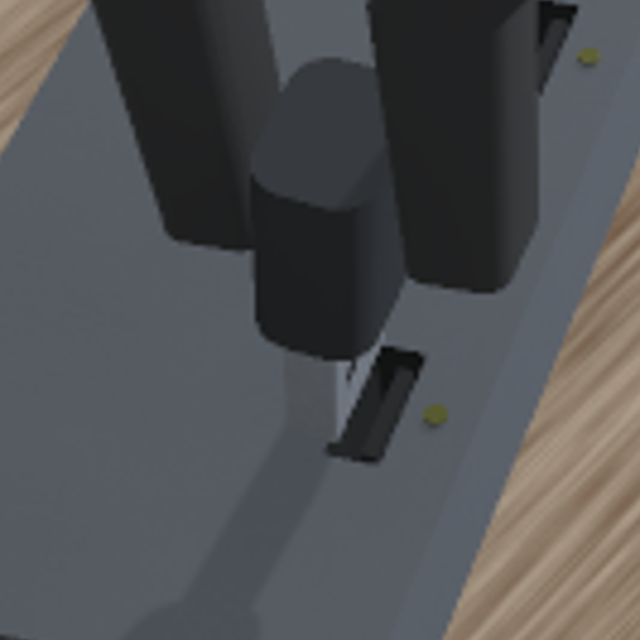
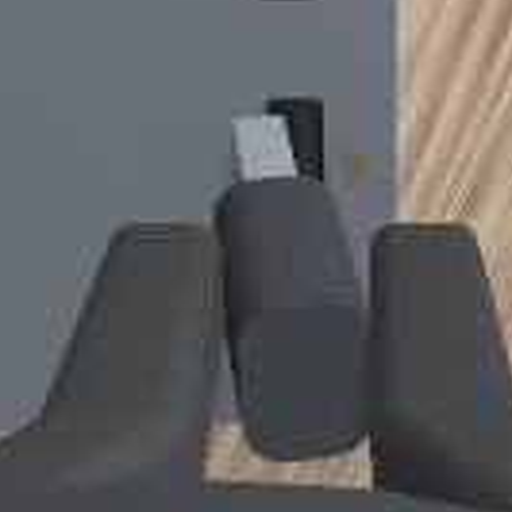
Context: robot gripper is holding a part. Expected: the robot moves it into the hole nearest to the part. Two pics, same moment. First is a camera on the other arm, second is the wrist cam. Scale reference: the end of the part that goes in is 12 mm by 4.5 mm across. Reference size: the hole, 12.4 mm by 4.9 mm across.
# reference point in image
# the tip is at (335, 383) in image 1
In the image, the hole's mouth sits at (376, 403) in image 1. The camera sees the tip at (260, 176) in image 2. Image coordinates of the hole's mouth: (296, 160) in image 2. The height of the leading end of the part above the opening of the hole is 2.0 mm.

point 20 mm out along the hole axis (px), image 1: (349, 243)
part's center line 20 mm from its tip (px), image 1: (334, 225)
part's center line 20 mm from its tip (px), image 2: (289, 305)
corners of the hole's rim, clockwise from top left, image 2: (265, 98), (322, 97), (326, 218), (272, 220)
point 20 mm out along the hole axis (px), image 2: (300, 290)
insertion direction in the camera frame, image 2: [-0.11, -0.65, 0.76]
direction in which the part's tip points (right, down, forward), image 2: [-0.22, -0.63, 0.75]
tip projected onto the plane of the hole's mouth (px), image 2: (260, 164)
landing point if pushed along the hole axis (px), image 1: (338, 398)
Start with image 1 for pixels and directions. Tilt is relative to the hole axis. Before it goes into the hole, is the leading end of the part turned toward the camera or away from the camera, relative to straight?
away
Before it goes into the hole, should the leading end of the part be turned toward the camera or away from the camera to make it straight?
toward
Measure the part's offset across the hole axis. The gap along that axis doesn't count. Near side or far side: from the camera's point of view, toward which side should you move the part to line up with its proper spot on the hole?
Near side
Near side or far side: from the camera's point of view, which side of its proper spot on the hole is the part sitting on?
Far side
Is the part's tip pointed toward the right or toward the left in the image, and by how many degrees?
Toward the left, 6°
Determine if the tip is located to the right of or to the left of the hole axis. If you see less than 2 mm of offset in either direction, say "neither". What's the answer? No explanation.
left
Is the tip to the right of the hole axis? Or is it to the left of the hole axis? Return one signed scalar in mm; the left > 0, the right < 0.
+3
